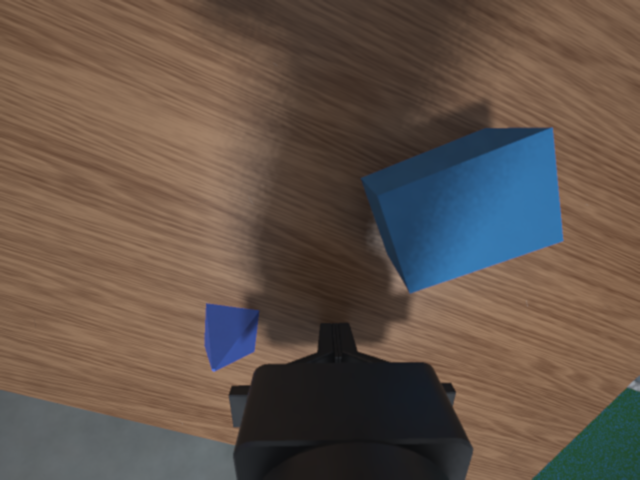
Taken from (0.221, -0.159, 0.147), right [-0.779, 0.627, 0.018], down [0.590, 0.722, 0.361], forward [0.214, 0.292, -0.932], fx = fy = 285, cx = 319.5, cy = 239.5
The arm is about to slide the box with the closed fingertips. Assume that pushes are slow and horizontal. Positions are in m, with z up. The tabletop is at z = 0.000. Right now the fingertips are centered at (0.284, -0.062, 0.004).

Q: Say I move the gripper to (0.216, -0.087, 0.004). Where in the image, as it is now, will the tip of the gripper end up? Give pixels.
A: (406, 235)

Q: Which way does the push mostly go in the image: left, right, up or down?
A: up

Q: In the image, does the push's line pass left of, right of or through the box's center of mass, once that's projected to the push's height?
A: Through it

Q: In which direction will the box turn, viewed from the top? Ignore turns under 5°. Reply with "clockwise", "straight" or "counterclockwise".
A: straight

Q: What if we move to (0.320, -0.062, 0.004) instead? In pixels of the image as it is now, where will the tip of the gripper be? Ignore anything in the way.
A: (290, 360)

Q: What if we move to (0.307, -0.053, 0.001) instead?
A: (314, 354)
